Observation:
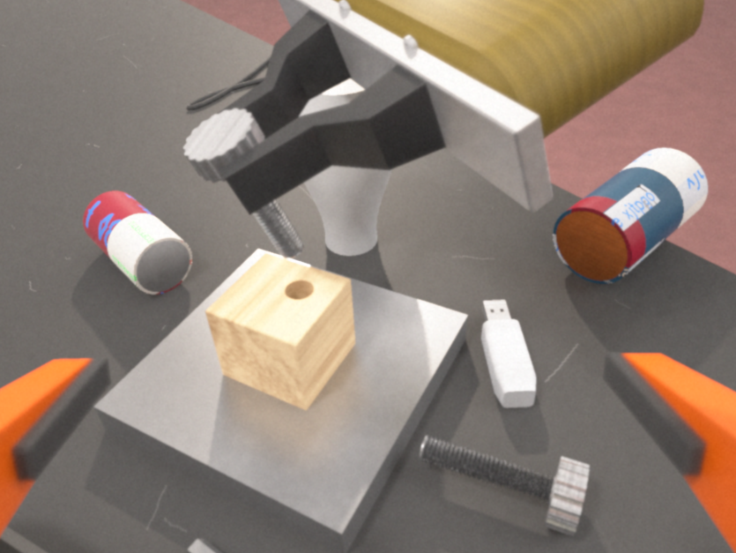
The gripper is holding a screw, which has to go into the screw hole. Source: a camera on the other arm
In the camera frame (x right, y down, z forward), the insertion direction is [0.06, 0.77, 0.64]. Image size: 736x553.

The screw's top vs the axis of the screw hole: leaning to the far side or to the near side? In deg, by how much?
6° to the near side
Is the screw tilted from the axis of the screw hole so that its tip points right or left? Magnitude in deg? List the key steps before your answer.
Tip at [292, 249]
30 mm back along its center line: [245, 176]
If it were straight, that would be at [279, 160]
The difference has a component of 35.9 px left
At about 3.8 px/mm, that's 35.9 / 3.8 = 9.4 mm
Its top leans asin(9.4 / 30) = 18° that way, so its tip points right
Answer: 18° right
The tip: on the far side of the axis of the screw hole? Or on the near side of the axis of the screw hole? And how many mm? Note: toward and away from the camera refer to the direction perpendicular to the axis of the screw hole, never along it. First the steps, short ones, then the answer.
Tip at [292, 249], screw hole at [299, 289]
Gap along the axis ≈ 14.6 mm
Pushed straight in, it lands at [298, 286]
Its miss has a component of 3.6 px to the far side
Scale that way ≈ 2.1 px/mm
Offset = 3.6 / 2.1 = 1.7 mm
Answer: 1.7 mm to the far side
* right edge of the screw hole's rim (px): [314, 287]
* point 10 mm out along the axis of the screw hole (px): [295, 264]
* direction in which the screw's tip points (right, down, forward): [0.35, 0.62, 0.70]
